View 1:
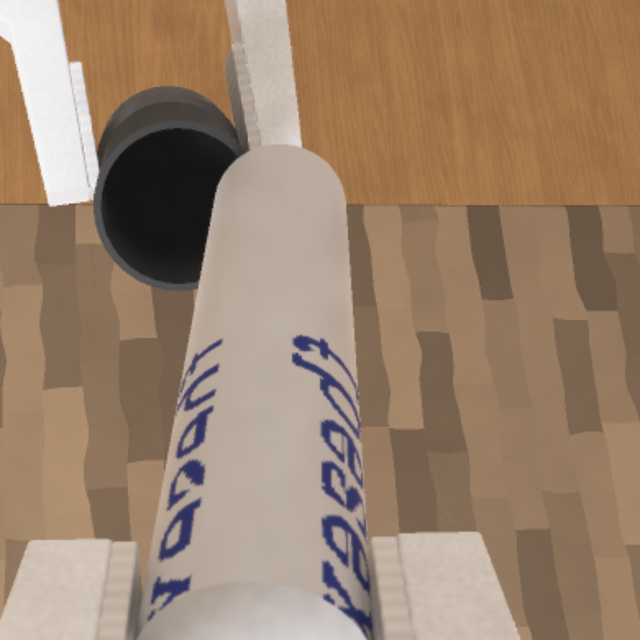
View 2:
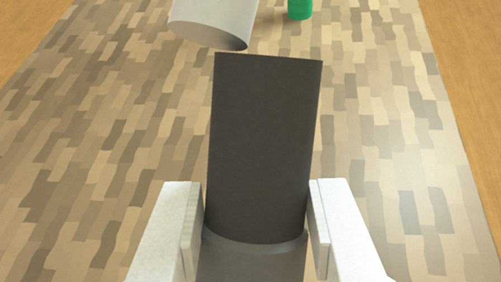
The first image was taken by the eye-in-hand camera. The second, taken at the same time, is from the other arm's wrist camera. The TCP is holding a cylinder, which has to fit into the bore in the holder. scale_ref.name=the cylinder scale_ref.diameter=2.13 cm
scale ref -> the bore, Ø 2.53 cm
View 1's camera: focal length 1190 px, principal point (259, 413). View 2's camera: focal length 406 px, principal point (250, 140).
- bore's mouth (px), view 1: (179, 207)
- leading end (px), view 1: (280, 207)
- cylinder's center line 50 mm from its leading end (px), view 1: (271, 360)
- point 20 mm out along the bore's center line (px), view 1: (183, 228)
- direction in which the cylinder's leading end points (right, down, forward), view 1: [0.04, -0.53, 0.85]
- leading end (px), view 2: (207, 37)
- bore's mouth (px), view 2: (268, 56)
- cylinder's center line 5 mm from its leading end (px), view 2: (212, 18)
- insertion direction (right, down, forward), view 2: [-0.08, 0.98, 0.19]
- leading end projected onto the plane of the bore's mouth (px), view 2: (206, 51)
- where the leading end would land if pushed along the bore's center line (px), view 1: (277, 204)
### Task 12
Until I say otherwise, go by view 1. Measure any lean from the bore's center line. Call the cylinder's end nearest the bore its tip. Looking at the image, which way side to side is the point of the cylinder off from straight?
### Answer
Right
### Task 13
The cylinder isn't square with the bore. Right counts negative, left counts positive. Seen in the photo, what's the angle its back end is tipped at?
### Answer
7°
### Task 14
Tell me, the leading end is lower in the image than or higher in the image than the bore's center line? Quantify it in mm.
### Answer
higher, 0.3 mm
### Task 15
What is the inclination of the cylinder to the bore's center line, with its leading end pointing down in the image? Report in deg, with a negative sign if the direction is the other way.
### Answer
-14
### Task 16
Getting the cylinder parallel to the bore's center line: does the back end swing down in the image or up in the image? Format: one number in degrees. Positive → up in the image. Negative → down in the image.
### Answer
14
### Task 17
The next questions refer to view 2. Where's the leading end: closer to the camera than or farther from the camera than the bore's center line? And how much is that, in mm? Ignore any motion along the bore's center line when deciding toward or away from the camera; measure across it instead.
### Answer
farther, 2.2 mm
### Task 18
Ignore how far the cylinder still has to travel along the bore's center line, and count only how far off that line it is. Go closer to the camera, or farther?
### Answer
Closer.
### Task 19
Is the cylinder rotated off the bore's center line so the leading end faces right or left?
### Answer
left
